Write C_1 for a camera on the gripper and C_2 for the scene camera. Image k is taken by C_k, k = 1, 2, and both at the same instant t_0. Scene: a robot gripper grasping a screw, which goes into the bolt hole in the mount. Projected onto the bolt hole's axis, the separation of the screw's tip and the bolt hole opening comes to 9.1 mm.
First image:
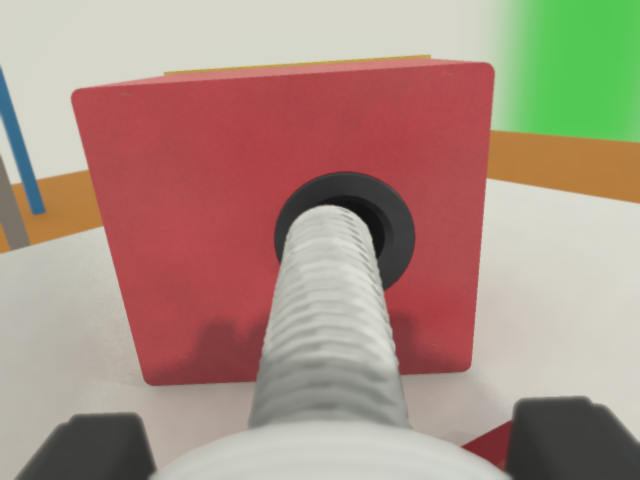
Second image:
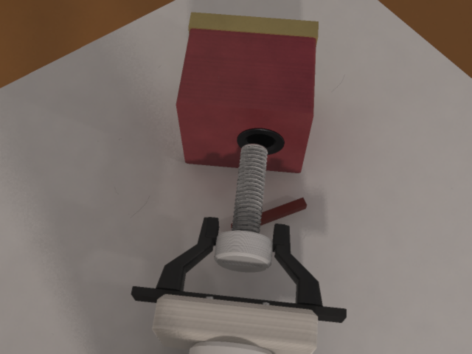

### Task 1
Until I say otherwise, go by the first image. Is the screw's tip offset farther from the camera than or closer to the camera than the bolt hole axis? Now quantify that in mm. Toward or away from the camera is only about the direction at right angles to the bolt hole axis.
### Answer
Closer, 4 mm
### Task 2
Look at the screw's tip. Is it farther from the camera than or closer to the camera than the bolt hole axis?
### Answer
Closer
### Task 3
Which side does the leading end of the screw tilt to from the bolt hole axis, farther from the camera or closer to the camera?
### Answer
Closer
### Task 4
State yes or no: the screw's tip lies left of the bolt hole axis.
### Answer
Yes
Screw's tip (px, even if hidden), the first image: (328, 243)
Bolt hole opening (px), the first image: (344, 242)
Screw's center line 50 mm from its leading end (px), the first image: (329, 405)
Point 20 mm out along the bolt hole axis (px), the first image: (348, 279)
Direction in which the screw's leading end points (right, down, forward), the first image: [0.01, -0.41, 0.91]
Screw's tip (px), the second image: (254, 150)
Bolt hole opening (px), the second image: (260, 143)
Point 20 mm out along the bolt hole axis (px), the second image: (258, 166)
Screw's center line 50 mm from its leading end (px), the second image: (247, 212)
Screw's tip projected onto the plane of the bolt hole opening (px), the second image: (255, 139)
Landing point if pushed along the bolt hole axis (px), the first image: (328, 229)
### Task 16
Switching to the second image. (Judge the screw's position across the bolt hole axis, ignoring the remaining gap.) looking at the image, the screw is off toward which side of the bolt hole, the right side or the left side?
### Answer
the left side
